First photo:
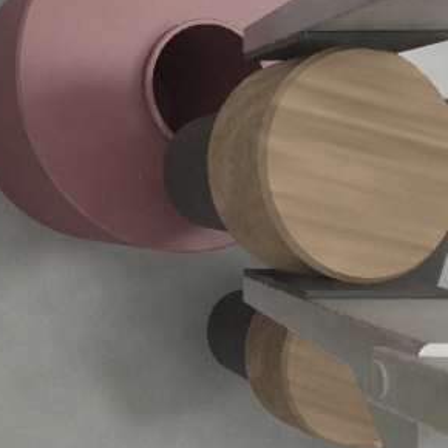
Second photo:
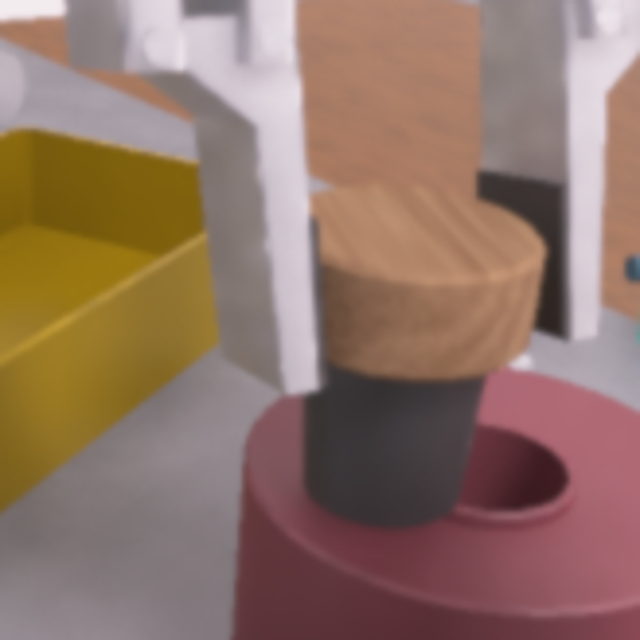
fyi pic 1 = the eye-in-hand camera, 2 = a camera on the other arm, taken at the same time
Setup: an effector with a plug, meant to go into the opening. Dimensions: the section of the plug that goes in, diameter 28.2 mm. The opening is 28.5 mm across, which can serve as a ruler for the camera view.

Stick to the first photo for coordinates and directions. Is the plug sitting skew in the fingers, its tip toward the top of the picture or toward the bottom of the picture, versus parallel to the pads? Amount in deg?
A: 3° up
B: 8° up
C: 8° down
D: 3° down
D

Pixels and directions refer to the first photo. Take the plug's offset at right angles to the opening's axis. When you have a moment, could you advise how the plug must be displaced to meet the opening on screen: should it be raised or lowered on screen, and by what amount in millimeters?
Raised, 19.3 mm

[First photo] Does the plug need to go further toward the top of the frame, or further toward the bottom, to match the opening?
Further toward the top
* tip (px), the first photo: (213,172)
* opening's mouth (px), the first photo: (210,86)
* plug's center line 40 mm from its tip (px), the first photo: (350,163)
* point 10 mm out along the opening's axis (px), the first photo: (236,78)
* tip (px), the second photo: (381,484)
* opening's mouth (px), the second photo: (483,464)
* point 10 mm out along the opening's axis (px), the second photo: (490,411)
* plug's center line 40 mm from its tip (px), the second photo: (408,250)
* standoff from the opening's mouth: 0.2 mm
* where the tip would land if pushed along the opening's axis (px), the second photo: (380,485)
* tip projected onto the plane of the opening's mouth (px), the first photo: (213,172)
